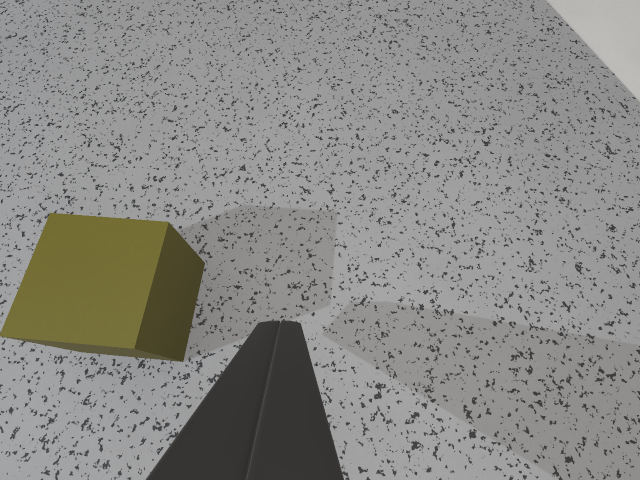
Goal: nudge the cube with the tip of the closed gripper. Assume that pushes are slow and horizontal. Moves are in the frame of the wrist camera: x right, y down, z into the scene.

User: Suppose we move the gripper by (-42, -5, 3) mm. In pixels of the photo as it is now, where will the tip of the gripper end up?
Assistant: (103, 307)

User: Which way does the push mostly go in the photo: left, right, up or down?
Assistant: left

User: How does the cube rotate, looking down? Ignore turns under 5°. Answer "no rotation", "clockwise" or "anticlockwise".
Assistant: clockwise

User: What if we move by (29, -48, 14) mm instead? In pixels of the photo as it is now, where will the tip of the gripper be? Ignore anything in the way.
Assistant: (397, 138)

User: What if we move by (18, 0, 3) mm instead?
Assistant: (359, 329)

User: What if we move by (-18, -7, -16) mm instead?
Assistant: (171, 313)

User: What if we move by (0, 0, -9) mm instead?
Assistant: (277, 344)
